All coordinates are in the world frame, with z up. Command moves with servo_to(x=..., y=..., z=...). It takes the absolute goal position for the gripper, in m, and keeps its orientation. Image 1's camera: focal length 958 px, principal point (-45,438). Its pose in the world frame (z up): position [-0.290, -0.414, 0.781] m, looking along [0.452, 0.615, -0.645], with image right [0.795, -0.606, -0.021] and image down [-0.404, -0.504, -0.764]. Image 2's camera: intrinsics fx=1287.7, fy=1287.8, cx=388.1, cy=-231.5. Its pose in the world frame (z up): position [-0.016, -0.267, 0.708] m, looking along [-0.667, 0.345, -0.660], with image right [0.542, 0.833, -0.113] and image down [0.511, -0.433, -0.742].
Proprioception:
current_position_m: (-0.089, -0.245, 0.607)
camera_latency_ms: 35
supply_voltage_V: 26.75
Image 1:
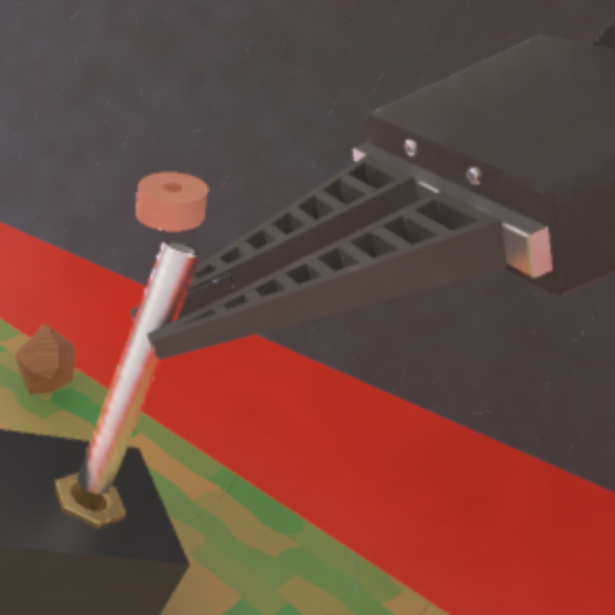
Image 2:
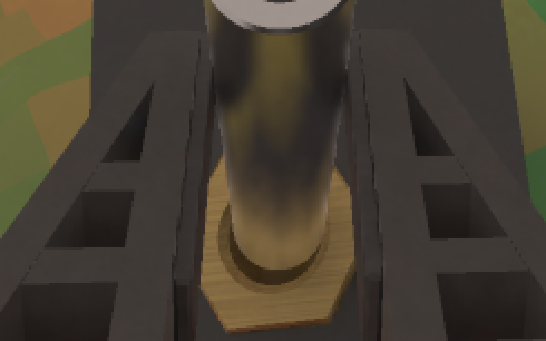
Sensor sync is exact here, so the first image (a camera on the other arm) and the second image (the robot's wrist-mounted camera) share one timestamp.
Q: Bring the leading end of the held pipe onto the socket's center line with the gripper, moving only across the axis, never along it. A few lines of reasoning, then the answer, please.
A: Now at (-0.089, -0.245, 0.607)
Move by (0.000, -0.002, 0.000)
x: -0.089 + 0.000 = -0.089
y: -0.245 - 0.002 = -0.247
z: 0.607 + 0.000 = 0.607
=> servo_to(x=-0.089, y=-0.247, z=0.607)
